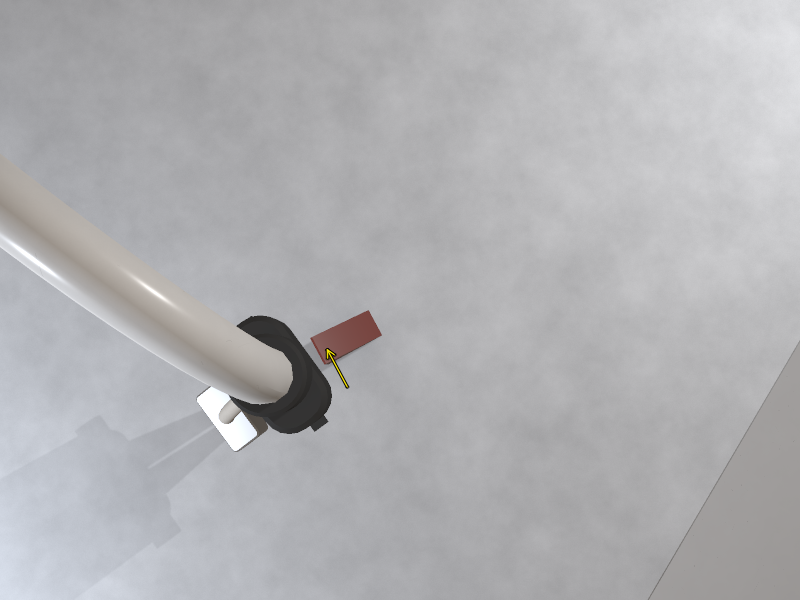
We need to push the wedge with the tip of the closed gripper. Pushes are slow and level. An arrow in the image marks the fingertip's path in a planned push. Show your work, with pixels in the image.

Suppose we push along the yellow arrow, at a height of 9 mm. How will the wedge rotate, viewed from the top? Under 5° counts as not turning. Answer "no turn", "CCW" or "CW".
Center of mass: (339, 341)
Path: (347, 387) to (327, 349)
Looking along the push, its line passes 15 mm left of the center of mass.
Pushing on the left turns it clockwise.
Answer: CW
